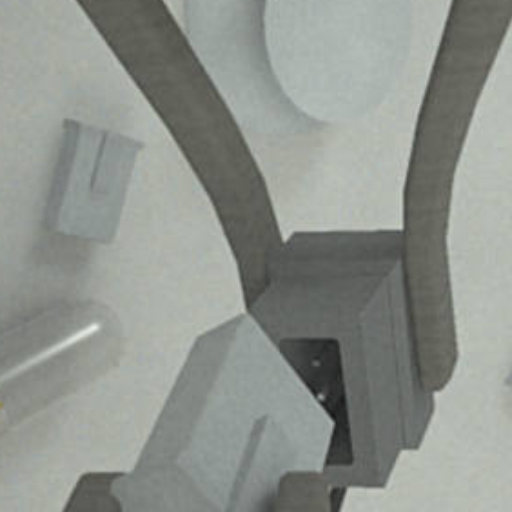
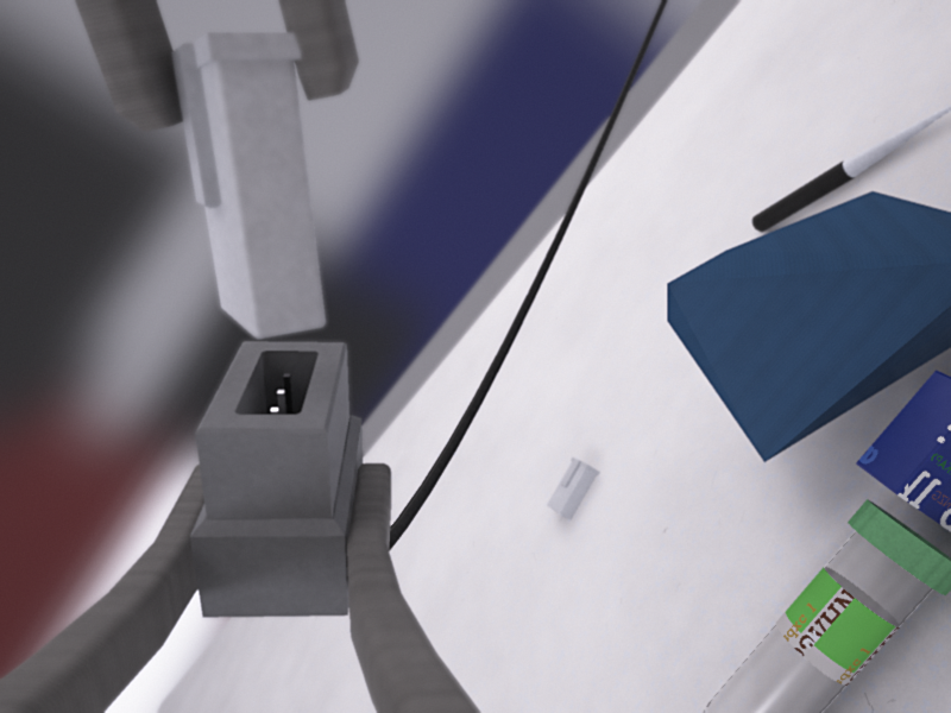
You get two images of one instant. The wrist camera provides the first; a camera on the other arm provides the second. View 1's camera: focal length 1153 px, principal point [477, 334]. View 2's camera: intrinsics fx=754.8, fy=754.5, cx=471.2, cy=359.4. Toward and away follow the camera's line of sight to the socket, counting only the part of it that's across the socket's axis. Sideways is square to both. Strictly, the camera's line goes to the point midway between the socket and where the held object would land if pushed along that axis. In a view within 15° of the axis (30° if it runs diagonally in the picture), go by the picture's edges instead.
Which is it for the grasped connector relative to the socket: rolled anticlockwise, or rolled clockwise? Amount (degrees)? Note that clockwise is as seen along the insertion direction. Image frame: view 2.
25.4° anticlockwise
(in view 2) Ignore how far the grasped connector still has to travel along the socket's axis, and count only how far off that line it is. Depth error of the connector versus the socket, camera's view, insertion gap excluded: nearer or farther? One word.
nearer
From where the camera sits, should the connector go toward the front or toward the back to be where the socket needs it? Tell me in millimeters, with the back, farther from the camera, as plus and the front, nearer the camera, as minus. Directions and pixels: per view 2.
+7.9 mm
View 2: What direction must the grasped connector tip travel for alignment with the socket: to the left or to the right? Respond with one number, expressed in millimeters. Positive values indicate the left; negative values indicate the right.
-0.5
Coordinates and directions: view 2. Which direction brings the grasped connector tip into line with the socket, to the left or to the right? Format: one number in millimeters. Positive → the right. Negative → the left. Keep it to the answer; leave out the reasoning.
0.5
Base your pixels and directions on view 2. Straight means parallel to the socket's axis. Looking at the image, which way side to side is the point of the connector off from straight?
Right
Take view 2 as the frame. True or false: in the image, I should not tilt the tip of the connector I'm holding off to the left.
False
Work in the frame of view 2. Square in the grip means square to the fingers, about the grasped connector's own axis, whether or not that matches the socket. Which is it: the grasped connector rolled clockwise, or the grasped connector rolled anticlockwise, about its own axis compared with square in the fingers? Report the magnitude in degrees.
32.8° anticlockwise
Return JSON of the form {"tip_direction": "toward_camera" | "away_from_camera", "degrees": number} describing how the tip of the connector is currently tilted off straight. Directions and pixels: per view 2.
{"tip_direction": "toward_camera", "degrees": 9.6}
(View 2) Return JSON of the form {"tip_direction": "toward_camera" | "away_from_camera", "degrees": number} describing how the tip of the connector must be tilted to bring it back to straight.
{"tip_direction": "away_from_camera", "degrees": 9.6}
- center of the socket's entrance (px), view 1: [316, 403]
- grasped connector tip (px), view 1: [266, 381]
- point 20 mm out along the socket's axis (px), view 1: [259, 495]
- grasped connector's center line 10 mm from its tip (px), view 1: [245, 441]
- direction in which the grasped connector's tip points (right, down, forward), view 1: [0.05, -0.52, 0.85]
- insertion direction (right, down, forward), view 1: [0.15, -0.39, 0.91]
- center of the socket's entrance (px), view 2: [280, 380]
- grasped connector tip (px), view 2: [270, 317]
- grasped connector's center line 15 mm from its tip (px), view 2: [247, 160]
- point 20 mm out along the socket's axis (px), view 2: [266, 207]
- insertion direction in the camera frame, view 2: [-0.04, 0.90, 0.43]
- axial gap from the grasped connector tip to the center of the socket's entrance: 11.0 mm
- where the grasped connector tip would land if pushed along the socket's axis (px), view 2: [278, 414]
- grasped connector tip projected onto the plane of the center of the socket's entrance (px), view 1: [298, 338]
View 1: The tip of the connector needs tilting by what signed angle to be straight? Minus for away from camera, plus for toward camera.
-3.7°
